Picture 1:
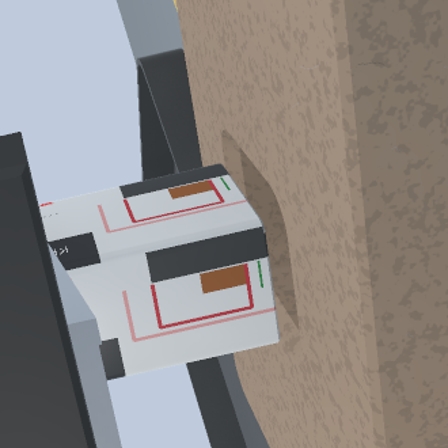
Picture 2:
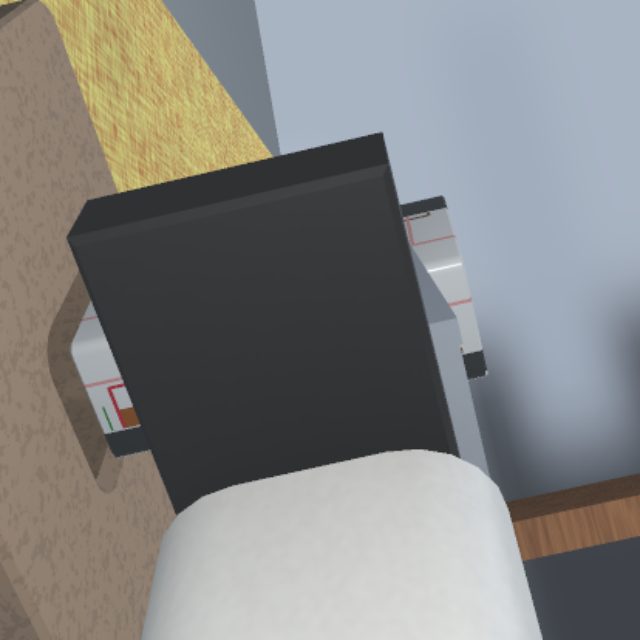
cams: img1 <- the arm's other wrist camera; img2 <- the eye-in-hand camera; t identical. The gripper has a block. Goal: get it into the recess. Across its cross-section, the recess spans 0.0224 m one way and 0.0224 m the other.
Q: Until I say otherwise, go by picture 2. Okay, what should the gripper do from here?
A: It's lined up and straight, so push it straight in.

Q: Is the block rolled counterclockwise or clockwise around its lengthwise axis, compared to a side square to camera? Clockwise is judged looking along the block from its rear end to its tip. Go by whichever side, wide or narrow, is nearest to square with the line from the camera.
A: counterclockwise
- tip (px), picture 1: (249, 248)
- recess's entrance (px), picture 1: (258, 240)
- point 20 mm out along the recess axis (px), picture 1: (117, 272)
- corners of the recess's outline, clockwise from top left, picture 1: (223, 136), (278, 208), (298, 357), (243, 265)
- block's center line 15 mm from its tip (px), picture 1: (143, 272)
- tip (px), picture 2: (108, 361)
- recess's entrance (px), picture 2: (100, 366)
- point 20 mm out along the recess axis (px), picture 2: (236, 336)
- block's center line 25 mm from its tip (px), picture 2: (279, 322)
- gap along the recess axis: 2 mm
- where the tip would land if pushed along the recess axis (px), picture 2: (98, 363)
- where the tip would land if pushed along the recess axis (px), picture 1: (260, 246)
